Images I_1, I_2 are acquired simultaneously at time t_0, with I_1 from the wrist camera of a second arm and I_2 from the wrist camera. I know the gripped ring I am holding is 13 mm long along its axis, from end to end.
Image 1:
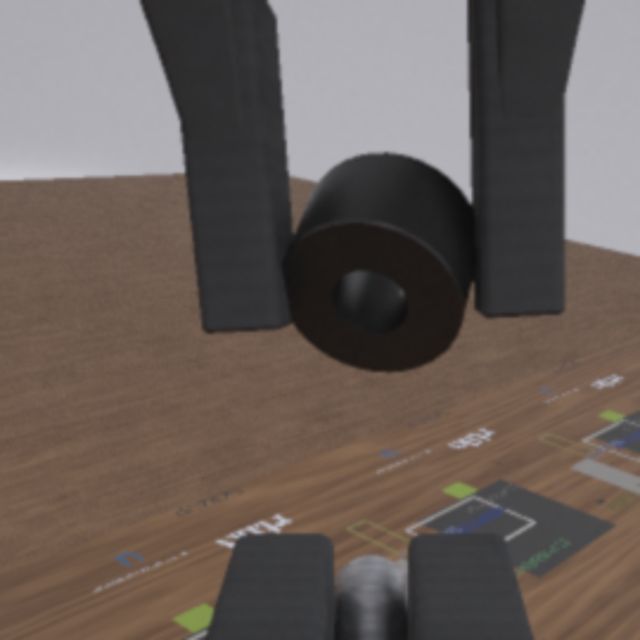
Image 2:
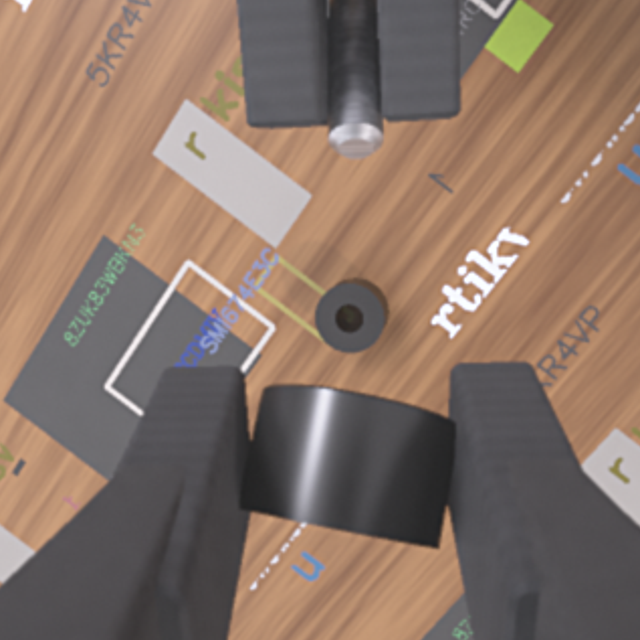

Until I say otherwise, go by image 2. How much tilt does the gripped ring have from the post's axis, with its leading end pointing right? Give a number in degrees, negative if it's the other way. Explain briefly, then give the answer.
Leading end at (360, 408)
10 mm back along its center line: (342, 500)
If it were straight, that would be at (361, 501)
The difference has a component of 19.1 px left
At about 9.51 px/mm, that's 19.1 / 9.51 = 2.0 mm
Its tail end leans asin(2.0 / 10) = 12° that way, so its leading end points right
Answer: 12
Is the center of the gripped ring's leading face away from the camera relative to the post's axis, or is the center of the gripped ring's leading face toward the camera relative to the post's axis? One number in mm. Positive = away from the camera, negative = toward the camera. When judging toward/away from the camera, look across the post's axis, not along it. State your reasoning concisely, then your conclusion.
Image 2: leading end at (360, 408), post at (356, 149)
Image 1: leading end at (369, 303), post at (371, 566)
Let g be the gap along the axis, d the offset away from image 2's camera, and s the offset to the right in image 2
s ≈ 0.2 mm
In image 2 it looks 27.1 mm out along the axis: 0.83 g + 0.56 d = 27.1
In image 1 it looks 30.1 mm out along the axis: 0.89 g - 0.46 d - 0.03 s = 30.1
Solving: g = 33.3 mm, d = -1.0 mm
Answer: -1.0
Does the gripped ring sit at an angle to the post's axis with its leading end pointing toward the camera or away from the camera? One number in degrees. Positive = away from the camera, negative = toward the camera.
-8
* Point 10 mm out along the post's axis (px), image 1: (371, 480)
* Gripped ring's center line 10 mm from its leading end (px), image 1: (387, 250)
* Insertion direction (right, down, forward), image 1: [0.00, 0.88, -0.48]
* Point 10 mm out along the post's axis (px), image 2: (356, 220)
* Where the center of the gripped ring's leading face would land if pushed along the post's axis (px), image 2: (357, 144)
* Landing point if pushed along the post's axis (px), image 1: (368, 561)
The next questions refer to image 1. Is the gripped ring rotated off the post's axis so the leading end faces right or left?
Left
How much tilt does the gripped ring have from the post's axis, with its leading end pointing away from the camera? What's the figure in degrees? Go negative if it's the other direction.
-7
